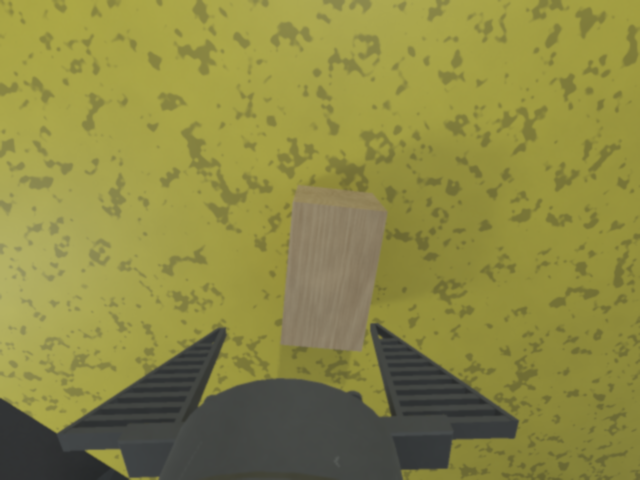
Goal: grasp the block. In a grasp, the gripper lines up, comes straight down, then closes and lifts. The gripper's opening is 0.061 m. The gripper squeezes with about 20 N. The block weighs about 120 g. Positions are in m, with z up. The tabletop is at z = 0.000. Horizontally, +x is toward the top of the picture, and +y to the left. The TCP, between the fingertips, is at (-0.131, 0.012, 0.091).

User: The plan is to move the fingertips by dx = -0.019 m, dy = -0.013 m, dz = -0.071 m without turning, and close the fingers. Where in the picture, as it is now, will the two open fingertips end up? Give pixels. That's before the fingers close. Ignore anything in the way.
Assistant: (277, 291) and (371, 288)

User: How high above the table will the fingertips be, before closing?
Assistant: 0.020 m

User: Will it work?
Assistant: Yes

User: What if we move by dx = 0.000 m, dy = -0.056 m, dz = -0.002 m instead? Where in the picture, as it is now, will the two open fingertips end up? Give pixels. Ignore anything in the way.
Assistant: (358, 327) and (499, 323)

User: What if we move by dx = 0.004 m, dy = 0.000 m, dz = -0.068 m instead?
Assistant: (254, 259) and (353, 257)

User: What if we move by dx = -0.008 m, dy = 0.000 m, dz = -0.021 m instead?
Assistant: (238, 320) and (362, 316)

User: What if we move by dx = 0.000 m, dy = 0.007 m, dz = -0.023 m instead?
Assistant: (223, 303) and (347, 300)

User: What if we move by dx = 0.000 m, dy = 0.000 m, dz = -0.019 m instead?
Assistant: (236, 307) and (364, 304)

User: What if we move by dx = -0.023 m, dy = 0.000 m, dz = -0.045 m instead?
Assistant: (250, 318) and (356, 315)

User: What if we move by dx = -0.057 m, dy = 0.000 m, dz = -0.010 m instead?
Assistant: (241, 414) and (361, 411)
